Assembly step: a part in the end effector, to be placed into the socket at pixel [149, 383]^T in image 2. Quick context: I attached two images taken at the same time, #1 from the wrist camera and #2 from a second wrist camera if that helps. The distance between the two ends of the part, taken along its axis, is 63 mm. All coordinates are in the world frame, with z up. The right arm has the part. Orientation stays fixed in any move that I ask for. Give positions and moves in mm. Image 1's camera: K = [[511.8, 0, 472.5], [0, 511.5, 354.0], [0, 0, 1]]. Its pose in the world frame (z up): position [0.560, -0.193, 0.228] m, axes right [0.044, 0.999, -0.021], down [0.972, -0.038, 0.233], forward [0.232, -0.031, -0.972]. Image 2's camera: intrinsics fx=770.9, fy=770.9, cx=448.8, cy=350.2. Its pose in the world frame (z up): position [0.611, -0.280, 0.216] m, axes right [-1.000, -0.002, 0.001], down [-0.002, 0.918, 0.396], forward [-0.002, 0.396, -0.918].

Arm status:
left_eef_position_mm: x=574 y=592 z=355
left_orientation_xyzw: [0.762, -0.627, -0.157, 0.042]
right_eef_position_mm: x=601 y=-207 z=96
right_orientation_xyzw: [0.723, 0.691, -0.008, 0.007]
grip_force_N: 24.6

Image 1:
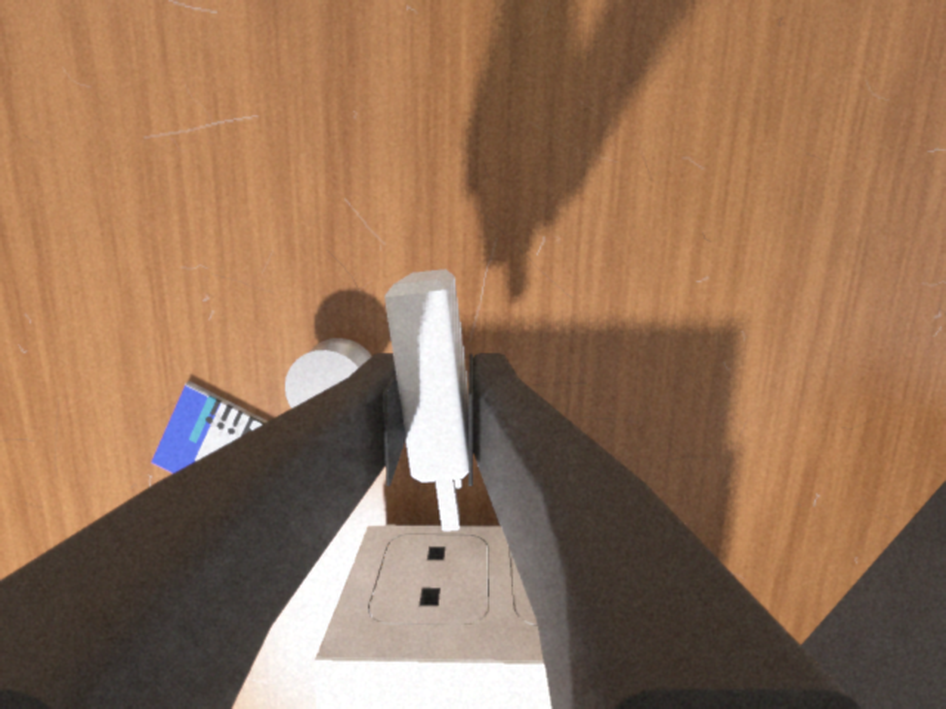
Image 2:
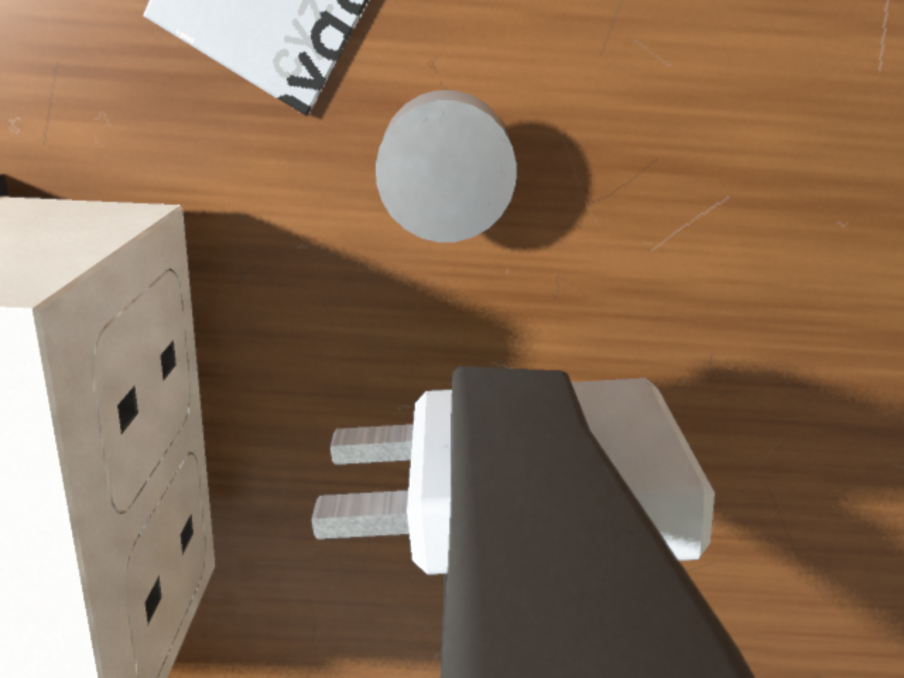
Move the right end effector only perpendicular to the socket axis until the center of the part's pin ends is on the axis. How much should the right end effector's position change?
x=0 y=-8 z=-19
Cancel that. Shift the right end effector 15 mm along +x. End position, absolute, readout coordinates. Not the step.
x=616 y=-207 z=96
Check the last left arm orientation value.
[0.762, -0.627, -0.157, 0.042]
